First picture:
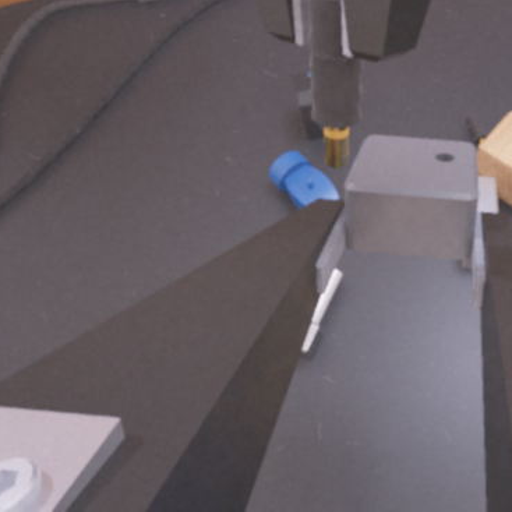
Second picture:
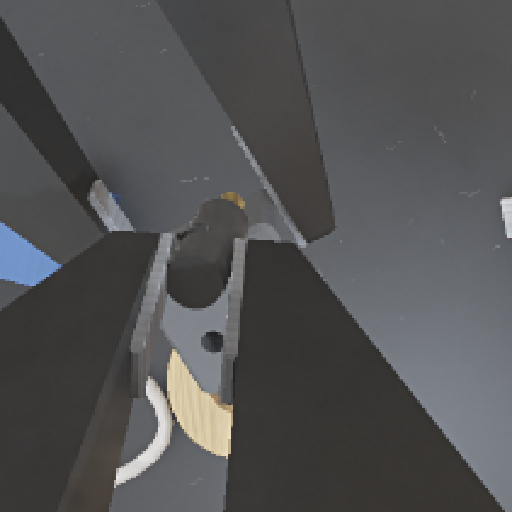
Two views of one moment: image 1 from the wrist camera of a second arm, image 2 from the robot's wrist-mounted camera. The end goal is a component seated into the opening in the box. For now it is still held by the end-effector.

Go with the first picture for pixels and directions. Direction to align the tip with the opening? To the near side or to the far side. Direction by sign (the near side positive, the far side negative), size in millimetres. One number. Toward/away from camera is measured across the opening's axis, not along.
-24.8

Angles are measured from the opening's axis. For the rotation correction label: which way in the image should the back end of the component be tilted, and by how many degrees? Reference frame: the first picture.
Left, 2°

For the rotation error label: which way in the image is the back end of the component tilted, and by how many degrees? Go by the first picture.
Right, 2°

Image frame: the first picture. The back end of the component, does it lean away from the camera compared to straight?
No

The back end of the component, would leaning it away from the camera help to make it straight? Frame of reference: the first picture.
Yes

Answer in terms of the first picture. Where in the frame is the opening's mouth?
(444, 157)

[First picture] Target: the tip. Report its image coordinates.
(336, 162)

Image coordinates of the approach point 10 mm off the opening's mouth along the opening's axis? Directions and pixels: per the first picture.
(448, 117)

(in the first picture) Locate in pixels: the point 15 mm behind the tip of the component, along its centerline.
(336, 83)

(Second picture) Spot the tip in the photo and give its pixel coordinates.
(231, 203)

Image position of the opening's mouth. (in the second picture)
(213, 342)

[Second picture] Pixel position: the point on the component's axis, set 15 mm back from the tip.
(213, 239)

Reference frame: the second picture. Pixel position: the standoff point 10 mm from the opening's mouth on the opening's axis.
(208, 374)

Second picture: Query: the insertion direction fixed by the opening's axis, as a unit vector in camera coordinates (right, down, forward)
[0.04, -0.39, 0.92]

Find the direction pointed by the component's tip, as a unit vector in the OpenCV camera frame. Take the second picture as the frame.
[0.13, -0.33, 0.94]

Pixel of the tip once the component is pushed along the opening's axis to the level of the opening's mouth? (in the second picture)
(235, 178)

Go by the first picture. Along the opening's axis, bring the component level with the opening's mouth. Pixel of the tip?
(338, 210)
